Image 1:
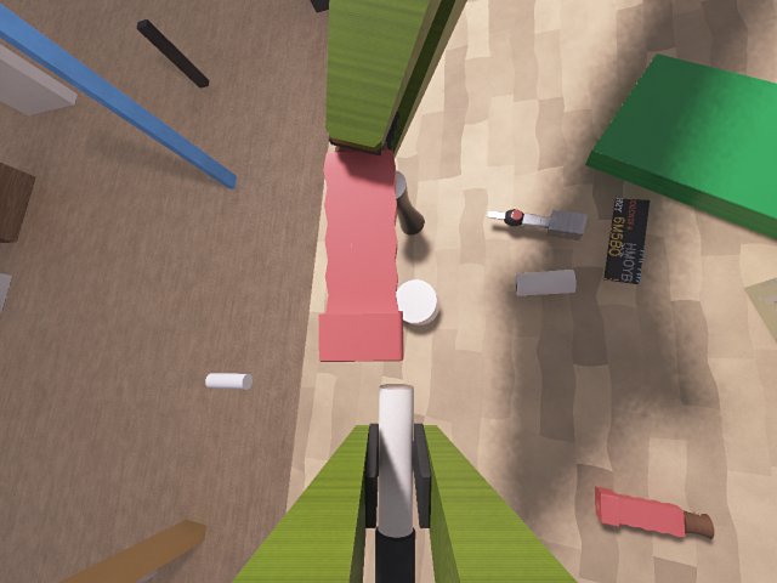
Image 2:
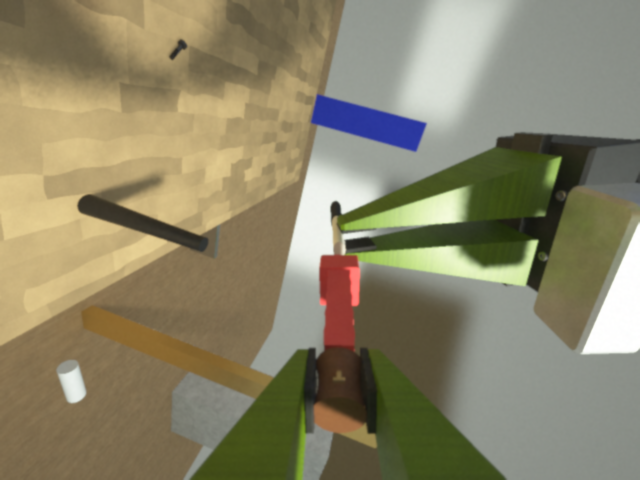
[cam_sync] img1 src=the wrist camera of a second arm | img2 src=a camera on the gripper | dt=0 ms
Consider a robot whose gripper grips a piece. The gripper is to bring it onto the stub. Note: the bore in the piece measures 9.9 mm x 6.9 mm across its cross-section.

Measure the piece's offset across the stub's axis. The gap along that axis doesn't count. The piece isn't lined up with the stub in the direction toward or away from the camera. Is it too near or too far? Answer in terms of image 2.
Too far
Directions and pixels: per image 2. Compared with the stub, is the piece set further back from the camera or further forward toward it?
Further back
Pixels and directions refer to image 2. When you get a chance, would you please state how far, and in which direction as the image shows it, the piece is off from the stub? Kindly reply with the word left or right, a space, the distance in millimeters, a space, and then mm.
left 0.9 mm
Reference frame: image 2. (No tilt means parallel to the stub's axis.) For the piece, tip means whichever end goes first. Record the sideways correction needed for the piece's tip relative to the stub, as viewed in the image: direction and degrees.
Left, 2°
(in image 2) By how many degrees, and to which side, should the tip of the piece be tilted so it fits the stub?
2° to the left
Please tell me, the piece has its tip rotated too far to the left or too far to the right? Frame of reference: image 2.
Too far to the right.
